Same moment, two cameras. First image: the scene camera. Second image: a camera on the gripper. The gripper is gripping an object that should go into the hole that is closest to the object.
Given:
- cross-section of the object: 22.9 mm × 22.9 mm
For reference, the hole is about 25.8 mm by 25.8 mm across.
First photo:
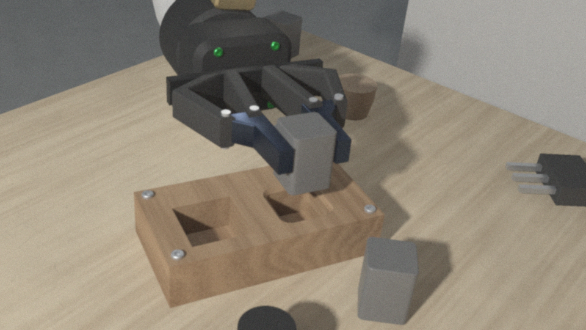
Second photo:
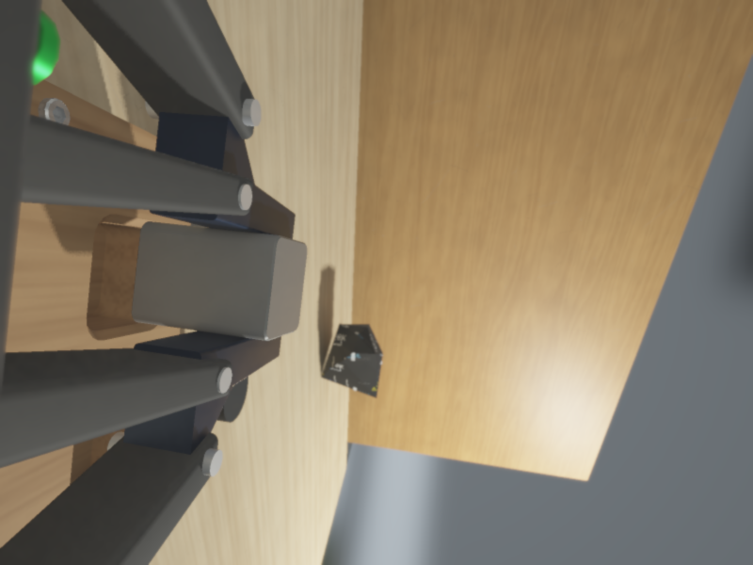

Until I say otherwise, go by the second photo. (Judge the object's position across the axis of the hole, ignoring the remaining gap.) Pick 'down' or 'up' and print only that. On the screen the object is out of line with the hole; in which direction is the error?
up

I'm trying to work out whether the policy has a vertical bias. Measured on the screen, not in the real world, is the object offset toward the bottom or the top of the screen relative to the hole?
Top

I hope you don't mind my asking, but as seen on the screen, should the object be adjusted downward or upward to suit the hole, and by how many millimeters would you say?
Downward, 2.2 mm

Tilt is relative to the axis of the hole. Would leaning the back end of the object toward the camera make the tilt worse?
Yes

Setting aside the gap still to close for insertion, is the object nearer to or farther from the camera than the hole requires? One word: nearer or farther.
nearer

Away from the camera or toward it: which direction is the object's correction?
Away from the camera.

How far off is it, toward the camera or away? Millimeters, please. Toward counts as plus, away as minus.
+3.3 mm
